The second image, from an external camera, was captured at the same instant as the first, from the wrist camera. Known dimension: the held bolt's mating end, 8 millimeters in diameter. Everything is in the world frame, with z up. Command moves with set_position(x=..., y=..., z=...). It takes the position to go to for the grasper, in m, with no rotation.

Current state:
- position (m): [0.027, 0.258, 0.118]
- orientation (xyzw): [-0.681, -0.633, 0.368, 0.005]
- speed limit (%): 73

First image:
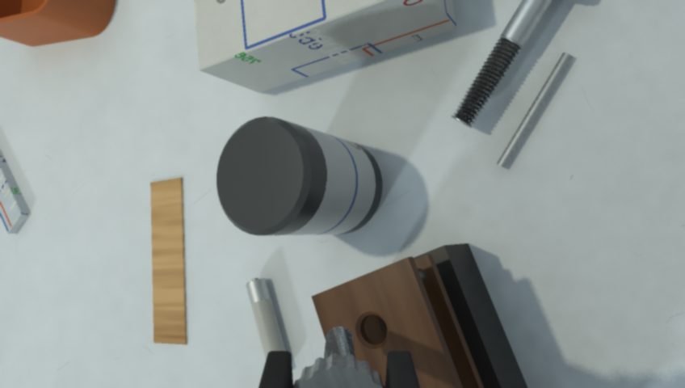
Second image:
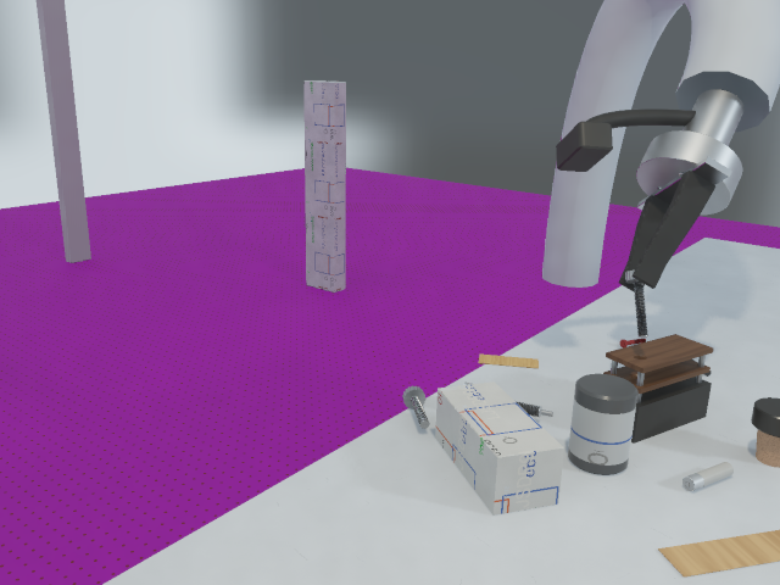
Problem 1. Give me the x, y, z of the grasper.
[0.027, 0.258, 0.118]

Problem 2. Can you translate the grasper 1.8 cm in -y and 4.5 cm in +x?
set_position(x=0.072, y=0.240, z=0.118)
